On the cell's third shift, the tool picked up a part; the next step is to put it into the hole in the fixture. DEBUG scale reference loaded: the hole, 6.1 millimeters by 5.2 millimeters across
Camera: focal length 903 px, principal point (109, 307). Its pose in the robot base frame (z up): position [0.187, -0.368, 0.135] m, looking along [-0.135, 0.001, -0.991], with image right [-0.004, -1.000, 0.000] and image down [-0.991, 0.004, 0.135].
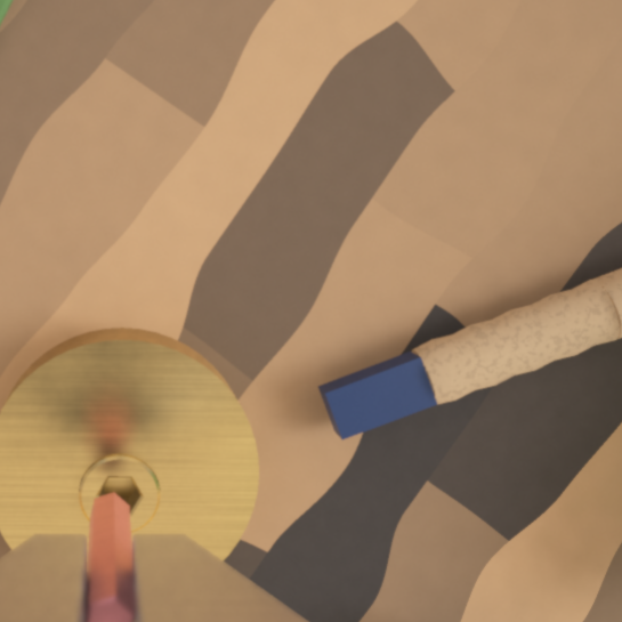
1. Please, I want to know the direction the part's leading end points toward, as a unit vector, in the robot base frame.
[-0.01, 0.00, -1.00]

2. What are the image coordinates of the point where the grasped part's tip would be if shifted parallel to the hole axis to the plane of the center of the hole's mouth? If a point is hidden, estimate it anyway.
(109, 482)

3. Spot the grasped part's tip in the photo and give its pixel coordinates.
(109, 510)

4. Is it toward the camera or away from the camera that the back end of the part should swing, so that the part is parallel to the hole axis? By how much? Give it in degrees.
0.6° away

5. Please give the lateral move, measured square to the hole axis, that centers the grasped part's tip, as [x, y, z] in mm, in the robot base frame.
[-2.1, -1.4, 0.0]

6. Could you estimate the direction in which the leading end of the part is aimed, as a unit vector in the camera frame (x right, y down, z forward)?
[0.00, -0.12, 0.99]

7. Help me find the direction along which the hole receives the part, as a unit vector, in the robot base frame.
[0.00, 0.00, -1.00]

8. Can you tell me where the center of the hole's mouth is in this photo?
(119, 496)

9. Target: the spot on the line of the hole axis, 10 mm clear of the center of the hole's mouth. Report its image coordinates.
(120, 522)

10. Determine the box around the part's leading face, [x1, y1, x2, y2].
[90, 492, 128, 529]

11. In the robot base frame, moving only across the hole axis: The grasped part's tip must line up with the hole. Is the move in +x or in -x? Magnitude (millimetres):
2.1 mm -x

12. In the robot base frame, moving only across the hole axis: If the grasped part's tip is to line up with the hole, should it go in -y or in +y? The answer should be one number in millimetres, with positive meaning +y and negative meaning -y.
-1.4

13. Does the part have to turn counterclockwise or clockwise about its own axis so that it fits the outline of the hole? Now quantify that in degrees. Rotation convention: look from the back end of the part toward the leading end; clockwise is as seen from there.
18.1° clockwise

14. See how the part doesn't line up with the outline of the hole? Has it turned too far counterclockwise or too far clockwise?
counterclockwise

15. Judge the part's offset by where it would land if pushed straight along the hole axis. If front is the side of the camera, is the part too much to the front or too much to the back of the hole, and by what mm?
Too much to the front, 2.1 mm.

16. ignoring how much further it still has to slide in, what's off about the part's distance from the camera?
it's too close

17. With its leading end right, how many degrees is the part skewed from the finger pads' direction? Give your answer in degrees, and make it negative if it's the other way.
0.0

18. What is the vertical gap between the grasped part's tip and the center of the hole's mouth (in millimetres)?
11.4
